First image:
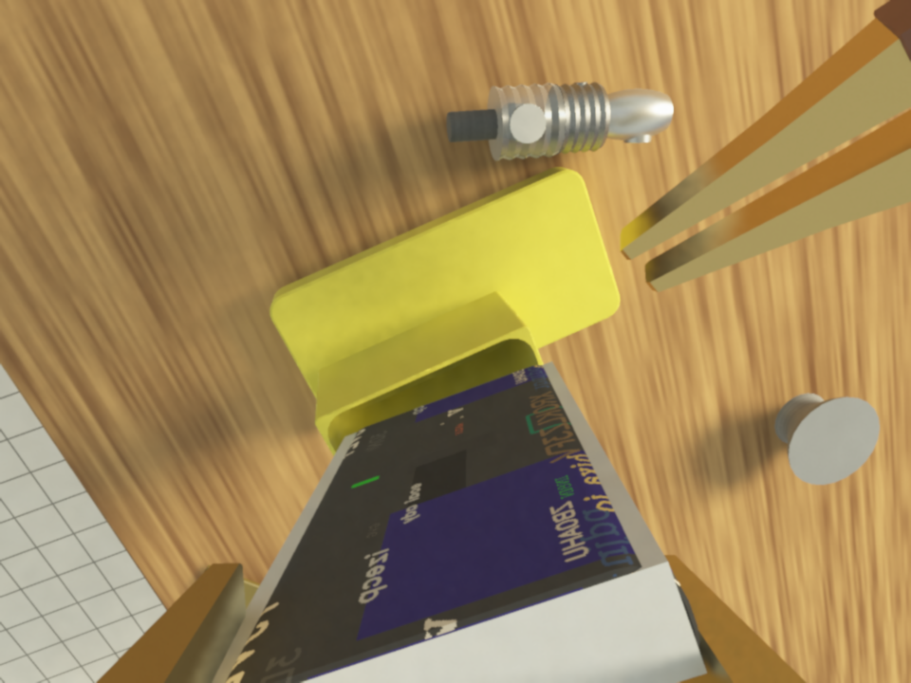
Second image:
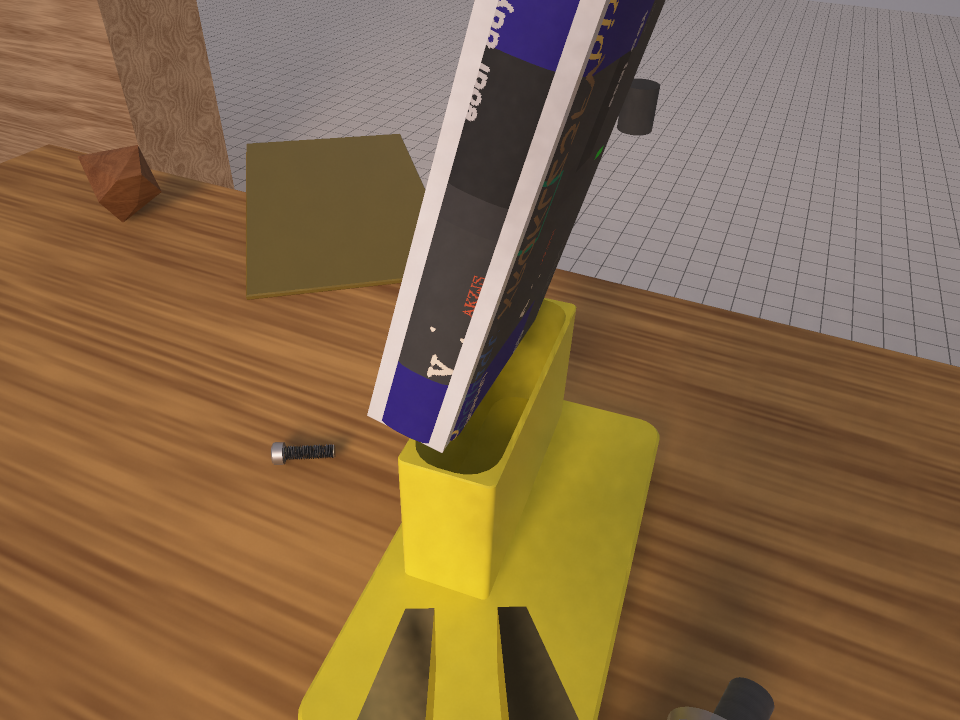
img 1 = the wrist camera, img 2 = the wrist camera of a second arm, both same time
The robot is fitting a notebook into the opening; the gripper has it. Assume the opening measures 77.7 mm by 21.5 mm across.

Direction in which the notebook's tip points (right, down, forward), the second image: [-0.28, 0.76, 0.58]
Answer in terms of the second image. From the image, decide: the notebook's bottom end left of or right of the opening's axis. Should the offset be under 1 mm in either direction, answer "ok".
Left
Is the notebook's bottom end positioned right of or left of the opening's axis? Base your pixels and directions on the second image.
Left
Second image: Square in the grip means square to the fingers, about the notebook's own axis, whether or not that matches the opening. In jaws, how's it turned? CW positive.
-20.5°
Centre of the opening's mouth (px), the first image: (434, 401)
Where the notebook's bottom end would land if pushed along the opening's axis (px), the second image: (465, 374)
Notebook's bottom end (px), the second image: (466, 354)
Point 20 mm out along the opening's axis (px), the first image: (443, 428)
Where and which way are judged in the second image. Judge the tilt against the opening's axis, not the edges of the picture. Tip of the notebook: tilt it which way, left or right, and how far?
14.6° to the right
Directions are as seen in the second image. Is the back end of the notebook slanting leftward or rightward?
It slants rightward.
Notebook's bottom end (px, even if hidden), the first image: (458, 423)
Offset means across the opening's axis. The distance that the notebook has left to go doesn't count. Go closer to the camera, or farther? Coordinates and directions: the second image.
Farther.
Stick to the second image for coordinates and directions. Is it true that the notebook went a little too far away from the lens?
No
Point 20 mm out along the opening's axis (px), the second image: (503, 310)
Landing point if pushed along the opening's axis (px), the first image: (454, 414)
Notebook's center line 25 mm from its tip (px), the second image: (494, 274)
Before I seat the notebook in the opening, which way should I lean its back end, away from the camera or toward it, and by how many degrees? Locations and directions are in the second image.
Toward the camera, by 2.0 degrees.
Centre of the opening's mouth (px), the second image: (499, 371)
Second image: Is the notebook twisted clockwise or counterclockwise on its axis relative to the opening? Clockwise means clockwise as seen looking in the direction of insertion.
Clockwise
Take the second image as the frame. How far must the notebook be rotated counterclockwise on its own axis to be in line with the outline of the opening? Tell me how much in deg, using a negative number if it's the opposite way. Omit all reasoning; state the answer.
+1.8
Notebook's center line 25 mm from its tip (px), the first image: (456, 449)
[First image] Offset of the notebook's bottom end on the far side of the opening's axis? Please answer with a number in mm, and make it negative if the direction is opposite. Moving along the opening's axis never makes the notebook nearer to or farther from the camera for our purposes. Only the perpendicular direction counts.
+8
